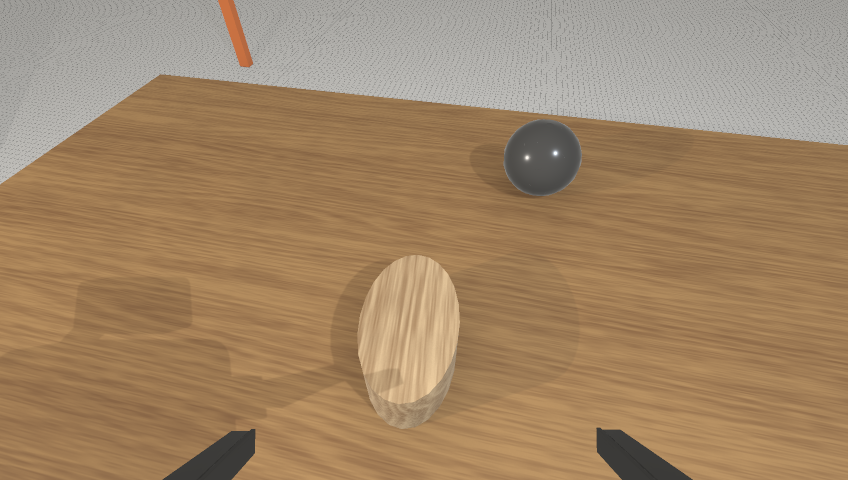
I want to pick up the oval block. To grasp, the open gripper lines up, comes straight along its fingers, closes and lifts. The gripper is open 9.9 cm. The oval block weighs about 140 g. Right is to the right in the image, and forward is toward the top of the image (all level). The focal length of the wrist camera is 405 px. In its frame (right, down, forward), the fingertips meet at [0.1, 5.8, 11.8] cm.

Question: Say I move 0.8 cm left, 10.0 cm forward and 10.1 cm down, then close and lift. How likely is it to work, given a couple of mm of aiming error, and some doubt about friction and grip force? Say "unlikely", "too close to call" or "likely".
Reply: unlikely

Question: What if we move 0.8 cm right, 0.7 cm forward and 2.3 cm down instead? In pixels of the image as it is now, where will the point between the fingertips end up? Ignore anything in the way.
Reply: [449, 441]

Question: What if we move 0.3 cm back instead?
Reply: [425, 451]

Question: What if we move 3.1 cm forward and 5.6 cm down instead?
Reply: [425, 406]

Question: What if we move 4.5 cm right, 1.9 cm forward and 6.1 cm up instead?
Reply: [635, 251]

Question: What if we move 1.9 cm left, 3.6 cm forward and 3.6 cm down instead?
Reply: [378, 375]

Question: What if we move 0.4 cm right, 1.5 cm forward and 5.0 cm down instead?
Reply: [436, 440]
